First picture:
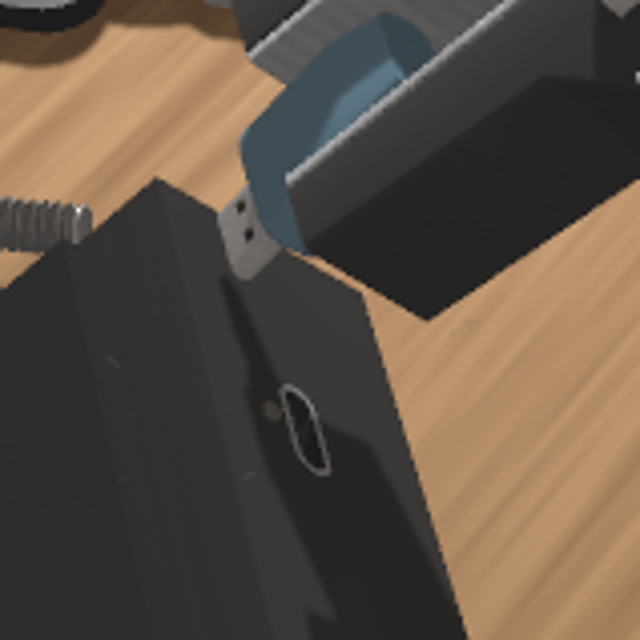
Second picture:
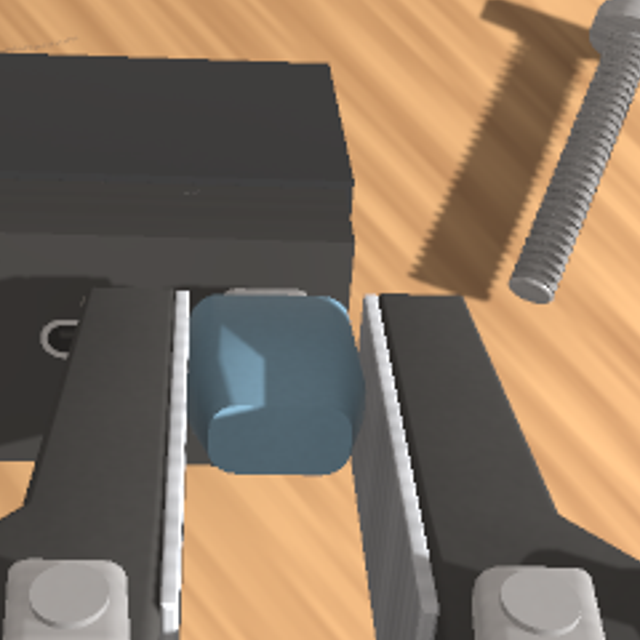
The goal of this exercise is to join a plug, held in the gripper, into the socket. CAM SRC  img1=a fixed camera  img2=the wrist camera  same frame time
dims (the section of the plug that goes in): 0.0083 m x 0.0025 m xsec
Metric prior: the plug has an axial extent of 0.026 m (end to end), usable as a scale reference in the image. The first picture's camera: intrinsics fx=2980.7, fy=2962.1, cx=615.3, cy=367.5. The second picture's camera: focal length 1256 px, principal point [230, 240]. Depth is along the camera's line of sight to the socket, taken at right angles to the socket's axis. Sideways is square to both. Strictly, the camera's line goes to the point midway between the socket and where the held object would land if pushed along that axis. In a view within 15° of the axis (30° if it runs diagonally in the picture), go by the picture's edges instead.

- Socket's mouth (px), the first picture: [305, 430]
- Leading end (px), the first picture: [233, 248]
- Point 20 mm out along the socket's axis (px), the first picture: [469, 299]
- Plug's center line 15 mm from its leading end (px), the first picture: [336, 140]
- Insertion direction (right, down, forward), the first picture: [-0.74, 0.57, 0.35]
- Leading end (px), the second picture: [265, 299]
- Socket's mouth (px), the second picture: [92, 339]
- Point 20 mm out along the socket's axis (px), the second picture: [73, 469]
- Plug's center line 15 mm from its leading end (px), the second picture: [273, 374]
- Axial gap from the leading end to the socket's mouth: 2.5 mm
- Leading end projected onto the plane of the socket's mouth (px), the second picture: [264, 286]
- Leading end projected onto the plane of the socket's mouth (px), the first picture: [214, 264]

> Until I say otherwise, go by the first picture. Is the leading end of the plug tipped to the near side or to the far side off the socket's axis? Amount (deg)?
5 degrees to the far side

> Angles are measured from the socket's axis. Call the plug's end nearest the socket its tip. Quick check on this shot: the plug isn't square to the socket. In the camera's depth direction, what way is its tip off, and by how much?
Away from the camera, 5°

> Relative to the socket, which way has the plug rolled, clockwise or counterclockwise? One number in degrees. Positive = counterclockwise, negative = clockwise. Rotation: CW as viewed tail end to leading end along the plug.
0

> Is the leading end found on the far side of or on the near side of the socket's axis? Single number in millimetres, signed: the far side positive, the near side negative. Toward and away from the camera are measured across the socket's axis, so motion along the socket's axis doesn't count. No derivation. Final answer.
7.5

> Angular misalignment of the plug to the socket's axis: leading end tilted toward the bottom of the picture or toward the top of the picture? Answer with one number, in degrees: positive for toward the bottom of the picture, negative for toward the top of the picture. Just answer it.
5
